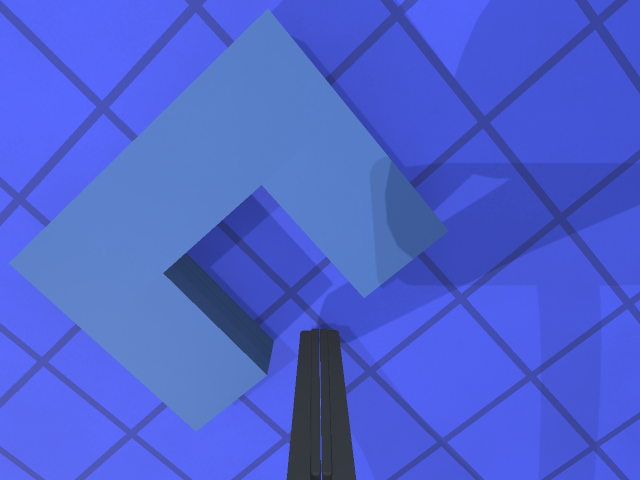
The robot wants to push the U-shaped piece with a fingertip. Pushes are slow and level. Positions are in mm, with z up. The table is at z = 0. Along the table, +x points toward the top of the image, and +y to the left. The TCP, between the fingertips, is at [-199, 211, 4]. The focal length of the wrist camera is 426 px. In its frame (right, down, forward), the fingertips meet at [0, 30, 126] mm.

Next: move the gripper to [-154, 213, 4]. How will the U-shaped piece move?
It slides, and turns counterclockwise by about 20° (seen from above).

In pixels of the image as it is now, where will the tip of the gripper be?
[309, 189]
